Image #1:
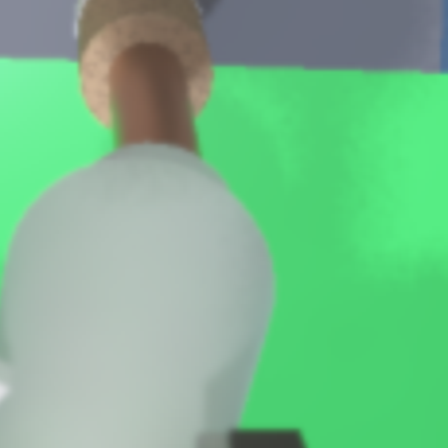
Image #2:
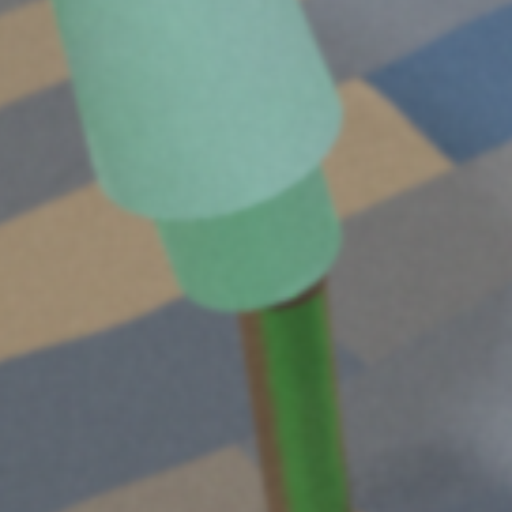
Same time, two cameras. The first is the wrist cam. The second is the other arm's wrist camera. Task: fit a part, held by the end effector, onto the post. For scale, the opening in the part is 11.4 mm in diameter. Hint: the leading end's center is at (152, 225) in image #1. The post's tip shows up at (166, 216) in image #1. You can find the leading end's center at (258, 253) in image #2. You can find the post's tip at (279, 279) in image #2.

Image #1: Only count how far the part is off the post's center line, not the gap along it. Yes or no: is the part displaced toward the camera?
Yes

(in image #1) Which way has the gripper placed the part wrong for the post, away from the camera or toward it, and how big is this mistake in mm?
Toward the camera, 1.1 mm.

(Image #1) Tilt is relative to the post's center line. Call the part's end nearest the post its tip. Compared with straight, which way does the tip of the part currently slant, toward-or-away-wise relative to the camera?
Away from the camera

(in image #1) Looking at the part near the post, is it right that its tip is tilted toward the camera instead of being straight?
No

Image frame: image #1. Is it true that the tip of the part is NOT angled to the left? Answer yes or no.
yes
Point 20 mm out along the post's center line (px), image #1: (178, 301)
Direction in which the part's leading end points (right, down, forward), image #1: [0.12, -0.36, 0.93]
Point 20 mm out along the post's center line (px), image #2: (260, 132)
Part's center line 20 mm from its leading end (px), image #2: (209, 110)
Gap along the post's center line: 4.1 mm
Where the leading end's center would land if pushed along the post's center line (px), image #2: (262, 282)
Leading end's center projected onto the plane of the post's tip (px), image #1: (150, 209)

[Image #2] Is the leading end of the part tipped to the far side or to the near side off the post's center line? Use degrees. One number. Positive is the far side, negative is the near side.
1
